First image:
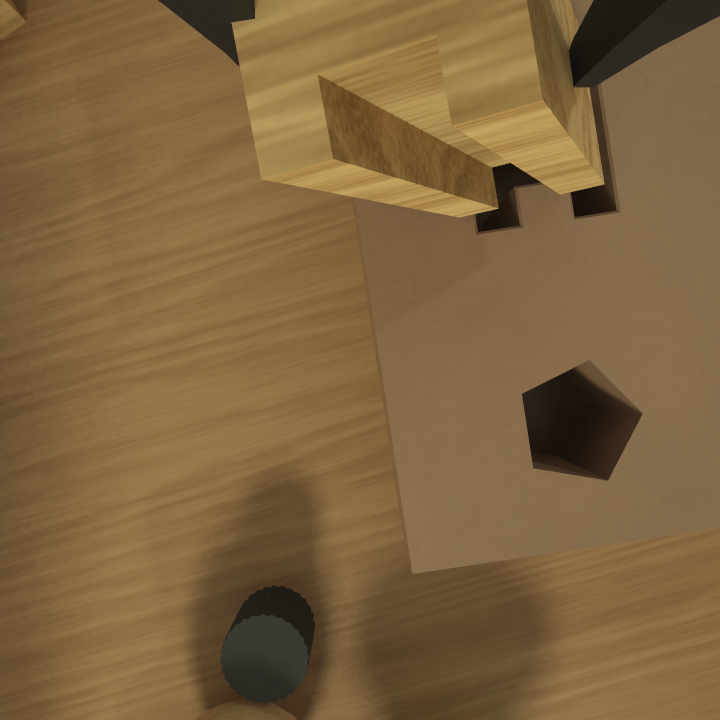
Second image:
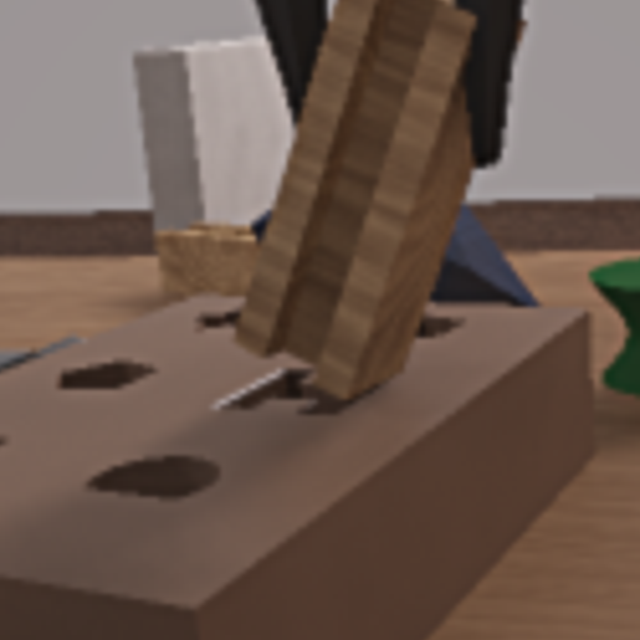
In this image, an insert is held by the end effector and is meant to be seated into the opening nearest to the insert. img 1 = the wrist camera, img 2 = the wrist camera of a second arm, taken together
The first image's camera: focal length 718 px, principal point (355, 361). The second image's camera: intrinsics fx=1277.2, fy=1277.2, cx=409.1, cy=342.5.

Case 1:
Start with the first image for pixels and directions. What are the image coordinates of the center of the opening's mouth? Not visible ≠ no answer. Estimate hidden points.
(537, 151)
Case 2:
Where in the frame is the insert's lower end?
(517, 129)
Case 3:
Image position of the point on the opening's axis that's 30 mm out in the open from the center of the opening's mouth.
(601, 73)
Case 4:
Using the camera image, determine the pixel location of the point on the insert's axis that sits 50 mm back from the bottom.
(408, 30)
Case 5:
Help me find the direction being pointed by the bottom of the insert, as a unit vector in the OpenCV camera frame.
[0.38, -0.13, 0.91]
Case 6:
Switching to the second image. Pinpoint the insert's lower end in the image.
(320, 357)
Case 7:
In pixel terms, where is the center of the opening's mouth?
(307, 390)
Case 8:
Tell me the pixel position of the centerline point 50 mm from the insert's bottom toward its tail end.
(418, 59)
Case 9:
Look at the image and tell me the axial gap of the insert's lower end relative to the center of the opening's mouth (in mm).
6 mm
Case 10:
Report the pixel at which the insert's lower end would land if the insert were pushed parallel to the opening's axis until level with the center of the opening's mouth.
(323, 395)
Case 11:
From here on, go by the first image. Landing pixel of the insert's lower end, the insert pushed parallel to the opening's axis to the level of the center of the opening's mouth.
(508, 142)
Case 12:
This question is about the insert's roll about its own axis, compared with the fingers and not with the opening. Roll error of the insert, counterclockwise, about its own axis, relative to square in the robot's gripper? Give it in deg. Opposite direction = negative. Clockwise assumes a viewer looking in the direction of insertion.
10.9
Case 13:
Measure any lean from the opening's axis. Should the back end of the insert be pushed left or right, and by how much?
Right, 21.8°
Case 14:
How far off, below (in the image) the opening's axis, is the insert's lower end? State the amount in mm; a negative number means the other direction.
-1
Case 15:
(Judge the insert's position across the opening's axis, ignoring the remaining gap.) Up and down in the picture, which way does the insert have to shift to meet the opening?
Down
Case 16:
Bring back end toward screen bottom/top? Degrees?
Toward screen top, 7.8°
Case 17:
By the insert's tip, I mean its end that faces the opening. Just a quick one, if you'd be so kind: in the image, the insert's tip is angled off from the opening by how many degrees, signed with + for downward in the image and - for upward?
-7.8°
